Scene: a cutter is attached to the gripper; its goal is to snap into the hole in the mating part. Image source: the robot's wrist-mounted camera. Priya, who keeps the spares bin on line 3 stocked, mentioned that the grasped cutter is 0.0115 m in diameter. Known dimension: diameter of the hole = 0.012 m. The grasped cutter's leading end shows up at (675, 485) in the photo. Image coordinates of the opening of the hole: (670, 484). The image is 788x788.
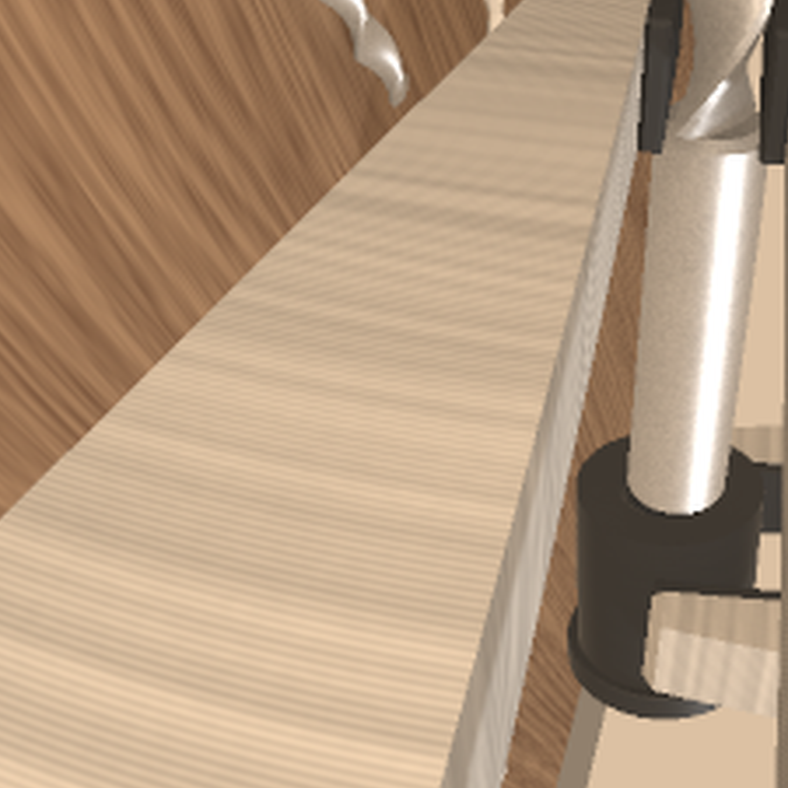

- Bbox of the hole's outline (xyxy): [624, 457, 715, 513]
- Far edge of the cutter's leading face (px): (676, 459)
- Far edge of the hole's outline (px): (671, 457)
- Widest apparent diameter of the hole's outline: 90 px
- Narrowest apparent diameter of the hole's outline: 55 px
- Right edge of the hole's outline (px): (715, 486)
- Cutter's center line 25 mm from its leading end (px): (692, 327)
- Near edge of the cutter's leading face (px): (674, 512)
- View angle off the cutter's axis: 44°
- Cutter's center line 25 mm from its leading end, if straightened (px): (682, 314)
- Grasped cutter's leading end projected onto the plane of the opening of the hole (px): (672, 553)

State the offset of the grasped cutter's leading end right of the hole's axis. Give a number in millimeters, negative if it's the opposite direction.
+1

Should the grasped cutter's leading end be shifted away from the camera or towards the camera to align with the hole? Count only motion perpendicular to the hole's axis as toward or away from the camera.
Away

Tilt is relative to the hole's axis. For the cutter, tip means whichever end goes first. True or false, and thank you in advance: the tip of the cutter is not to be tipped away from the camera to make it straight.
True
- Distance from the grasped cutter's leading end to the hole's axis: 14 mm
